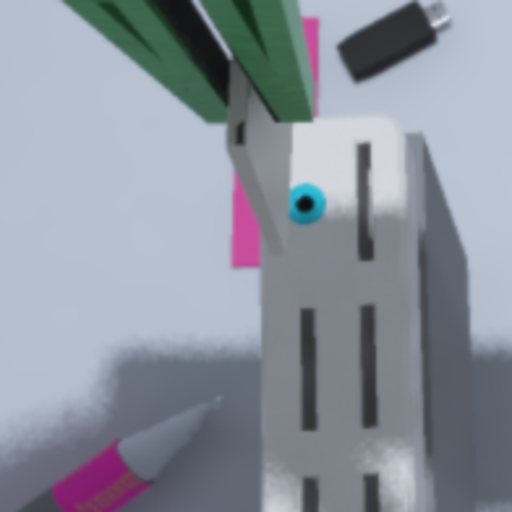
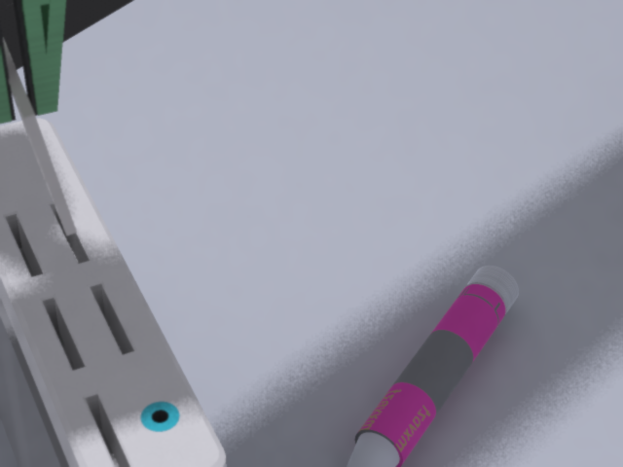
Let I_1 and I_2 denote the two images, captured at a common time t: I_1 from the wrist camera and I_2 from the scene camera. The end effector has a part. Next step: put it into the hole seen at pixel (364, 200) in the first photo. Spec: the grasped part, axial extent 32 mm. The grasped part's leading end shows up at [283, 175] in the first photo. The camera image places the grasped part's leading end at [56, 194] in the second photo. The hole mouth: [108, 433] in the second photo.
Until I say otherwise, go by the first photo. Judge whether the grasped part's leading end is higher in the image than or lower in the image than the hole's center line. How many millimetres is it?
lower, 17.1 mm

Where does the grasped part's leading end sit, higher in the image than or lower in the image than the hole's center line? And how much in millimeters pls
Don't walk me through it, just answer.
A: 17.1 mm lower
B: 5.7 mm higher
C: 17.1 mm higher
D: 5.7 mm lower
A

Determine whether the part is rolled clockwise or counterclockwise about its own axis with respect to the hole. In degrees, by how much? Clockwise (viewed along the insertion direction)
clockwise, 3°

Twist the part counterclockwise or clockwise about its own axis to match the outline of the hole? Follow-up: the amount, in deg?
counterclockwise, 3°

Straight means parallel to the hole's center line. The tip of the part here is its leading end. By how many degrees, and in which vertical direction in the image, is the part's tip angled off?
4° down

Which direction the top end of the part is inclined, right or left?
It is inclined to the right.

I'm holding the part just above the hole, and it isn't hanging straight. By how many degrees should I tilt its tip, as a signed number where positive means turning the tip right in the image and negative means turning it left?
9°
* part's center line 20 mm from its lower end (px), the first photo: [260, 101]
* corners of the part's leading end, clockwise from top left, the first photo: [279, 96], [294, 97], [287, 256], [271, 256]
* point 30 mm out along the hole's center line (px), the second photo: [96, 341]
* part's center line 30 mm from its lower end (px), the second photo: [15, 84]
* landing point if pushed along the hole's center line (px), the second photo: [82, 380]
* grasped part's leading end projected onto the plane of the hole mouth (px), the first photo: [368, 282]
